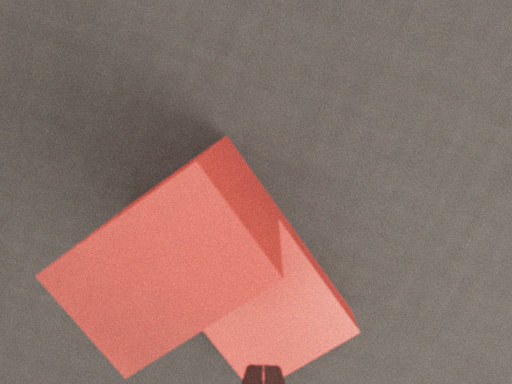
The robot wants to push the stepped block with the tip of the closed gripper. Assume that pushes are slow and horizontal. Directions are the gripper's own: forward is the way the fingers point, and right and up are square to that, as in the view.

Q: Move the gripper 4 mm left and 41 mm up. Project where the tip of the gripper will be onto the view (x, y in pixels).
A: (253, 243)

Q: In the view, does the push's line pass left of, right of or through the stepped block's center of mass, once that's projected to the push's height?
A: Right of it

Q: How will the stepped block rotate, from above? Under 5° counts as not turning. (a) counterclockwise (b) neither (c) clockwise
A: a
